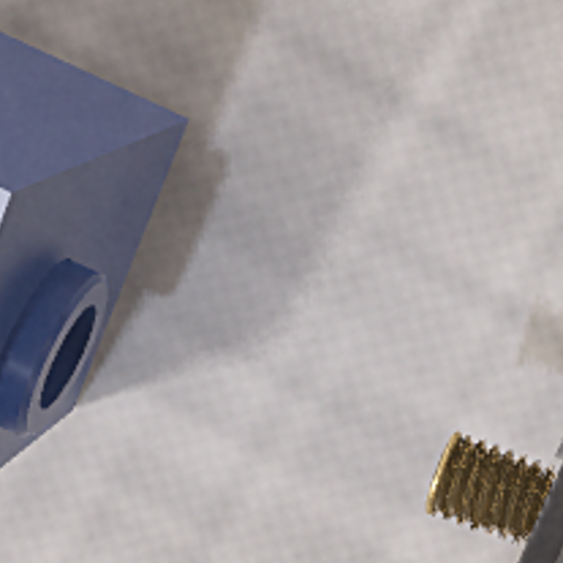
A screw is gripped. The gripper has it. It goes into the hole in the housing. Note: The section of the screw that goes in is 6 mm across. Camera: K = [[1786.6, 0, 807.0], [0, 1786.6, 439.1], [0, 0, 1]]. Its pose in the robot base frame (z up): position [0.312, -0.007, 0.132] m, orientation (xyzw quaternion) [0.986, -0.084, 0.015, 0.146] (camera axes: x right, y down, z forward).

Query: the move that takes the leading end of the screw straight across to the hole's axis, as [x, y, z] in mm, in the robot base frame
[-1.8, -2.5, -0.3]

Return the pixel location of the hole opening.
(68, 357)

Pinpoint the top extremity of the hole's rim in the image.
(93, 305)

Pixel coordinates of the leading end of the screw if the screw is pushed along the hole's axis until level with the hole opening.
(83, 315)

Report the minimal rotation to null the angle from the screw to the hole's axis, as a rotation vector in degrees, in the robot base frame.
[3, 4, -6]

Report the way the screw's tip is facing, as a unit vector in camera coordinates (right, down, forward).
[-0.94, -0.34, -0.06]

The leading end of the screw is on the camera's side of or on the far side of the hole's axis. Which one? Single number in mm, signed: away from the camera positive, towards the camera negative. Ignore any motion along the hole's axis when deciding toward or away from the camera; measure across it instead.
-1.4

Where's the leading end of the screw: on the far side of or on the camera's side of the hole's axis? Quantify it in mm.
Camera's side, 1.4 mm

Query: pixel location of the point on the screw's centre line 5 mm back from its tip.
(513, 497)

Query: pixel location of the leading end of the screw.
(440, 471)

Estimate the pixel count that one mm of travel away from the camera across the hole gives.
3.4

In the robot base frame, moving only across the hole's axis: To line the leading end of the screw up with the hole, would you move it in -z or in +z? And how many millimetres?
-z, 0.3 mm

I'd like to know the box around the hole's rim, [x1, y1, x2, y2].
[40, 305, 95, 409]

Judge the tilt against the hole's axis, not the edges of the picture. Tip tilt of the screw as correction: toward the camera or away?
As correction, the tip should be tilted 7° toward the camera.

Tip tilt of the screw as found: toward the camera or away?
As found, the tip is tilted 7° away from the camera.
